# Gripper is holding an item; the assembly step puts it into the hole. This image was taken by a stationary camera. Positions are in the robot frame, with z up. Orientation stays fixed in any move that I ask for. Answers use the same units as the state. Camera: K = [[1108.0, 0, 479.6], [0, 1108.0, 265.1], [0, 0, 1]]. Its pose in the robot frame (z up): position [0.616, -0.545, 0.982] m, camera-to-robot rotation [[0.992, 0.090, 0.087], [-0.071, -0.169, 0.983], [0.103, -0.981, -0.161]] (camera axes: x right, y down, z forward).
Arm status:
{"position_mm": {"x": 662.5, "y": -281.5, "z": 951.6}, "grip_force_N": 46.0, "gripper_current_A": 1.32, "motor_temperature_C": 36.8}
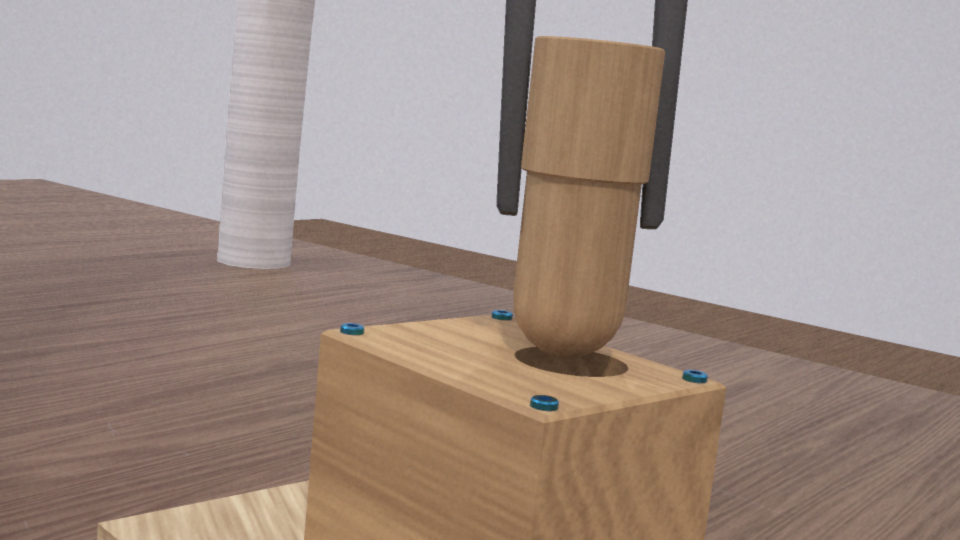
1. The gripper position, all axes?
{"x": 662.5, "y": -281.5, "z": 951.6}
